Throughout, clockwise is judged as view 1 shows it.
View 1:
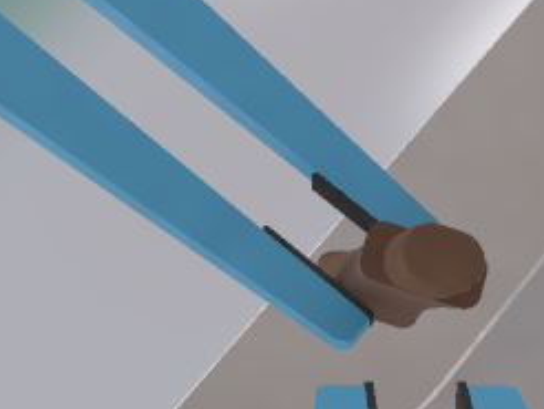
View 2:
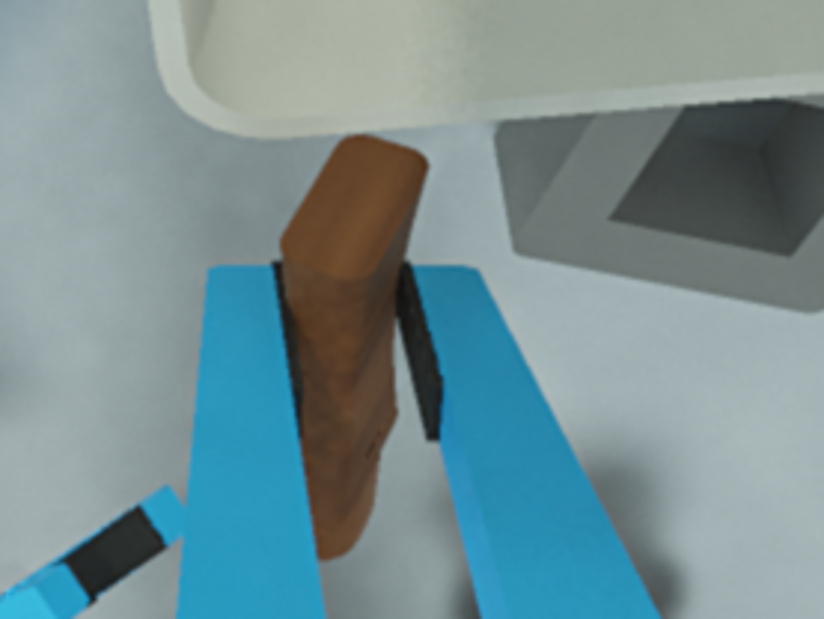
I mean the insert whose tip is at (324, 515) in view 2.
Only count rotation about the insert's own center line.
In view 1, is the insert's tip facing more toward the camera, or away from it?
toward

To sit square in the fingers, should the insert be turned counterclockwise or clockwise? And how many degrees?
26° clockwise

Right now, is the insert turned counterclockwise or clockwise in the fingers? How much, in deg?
26° counterclockwise
